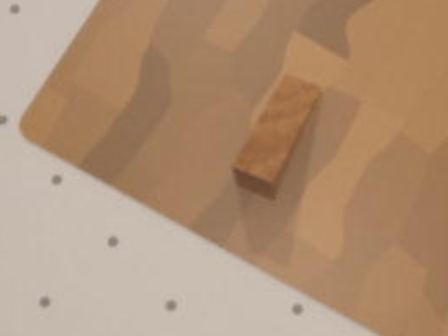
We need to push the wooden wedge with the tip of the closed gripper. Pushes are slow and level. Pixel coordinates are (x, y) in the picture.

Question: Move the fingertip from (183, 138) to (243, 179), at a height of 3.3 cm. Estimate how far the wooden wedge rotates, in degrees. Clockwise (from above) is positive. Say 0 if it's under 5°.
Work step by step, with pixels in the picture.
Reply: In the picture, it goes mostly right.
The center of mass is at (272, 145). Projected to the push's height, it's at (271, 137).
The push's line passes below the center of mass.
Pushing right, below the center of mass, turns it counterclockwise.
Answer: -15
